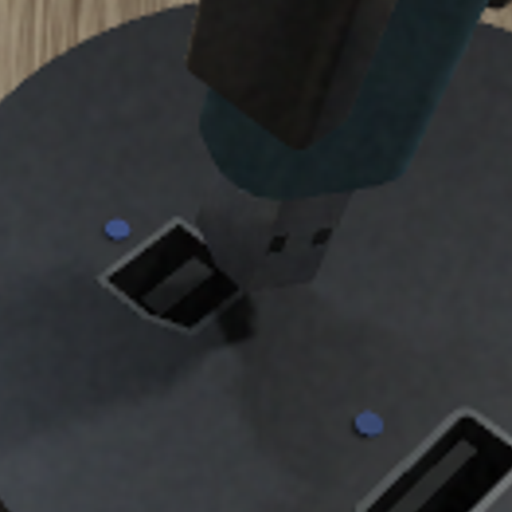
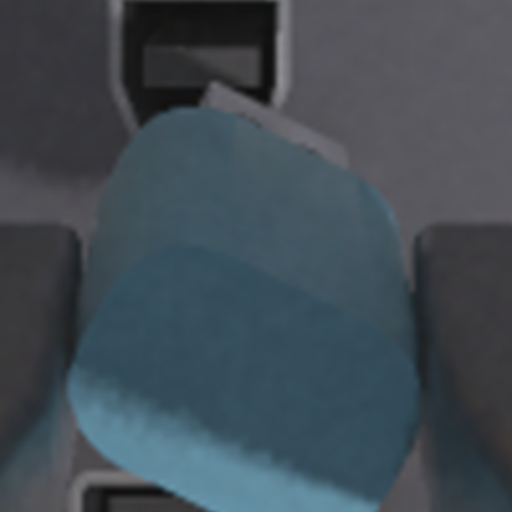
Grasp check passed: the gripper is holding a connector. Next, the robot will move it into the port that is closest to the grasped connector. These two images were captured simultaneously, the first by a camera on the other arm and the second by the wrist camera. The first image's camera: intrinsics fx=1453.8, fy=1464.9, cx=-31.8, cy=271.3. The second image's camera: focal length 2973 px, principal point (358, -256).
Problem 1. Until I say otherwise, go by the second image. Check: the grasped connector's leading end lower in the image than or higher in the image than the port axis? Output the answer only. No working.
Lower

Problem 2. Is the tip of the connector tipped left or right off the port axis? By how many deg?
4° left

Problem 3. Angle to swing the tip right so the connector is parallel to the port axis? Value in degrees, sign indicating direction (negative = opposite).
4

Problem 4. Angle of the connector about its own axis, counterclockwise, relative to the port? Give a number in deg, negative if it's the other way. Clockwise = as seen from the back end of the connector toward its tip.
-27

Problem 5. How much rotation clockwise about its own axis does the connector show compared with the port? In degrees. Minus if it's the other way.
27

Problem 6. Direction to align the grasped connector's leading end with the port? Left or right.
Left

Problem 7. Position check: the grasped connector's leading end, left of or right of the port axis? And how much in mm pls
3.0 mm right

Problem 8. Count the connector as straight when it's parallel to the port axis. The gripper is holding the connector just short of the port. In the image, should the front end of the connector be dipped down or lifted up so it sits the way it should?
down

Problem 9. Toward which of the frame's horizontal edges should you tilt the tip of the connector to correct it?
Toward the bottom edge
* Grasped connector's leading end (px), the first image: (259, 252)
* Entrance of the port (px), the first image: (178, 279)
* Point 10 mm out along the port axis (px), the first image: (193, 195)
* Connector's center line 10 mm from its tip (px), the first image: (295, 162)
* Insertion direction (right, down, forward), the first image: [0.00, 0.63, 0.78]
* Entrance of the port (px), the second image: (199, 69)
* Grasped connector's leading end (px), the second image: (247, 173)
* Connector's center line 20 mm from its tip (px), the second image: (247, 279)
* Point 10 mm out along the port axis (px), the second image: (182, 97)
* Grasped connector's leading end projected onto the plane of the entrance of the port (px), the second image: (254, 156)
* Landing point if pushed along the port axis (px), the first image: (249, 293)
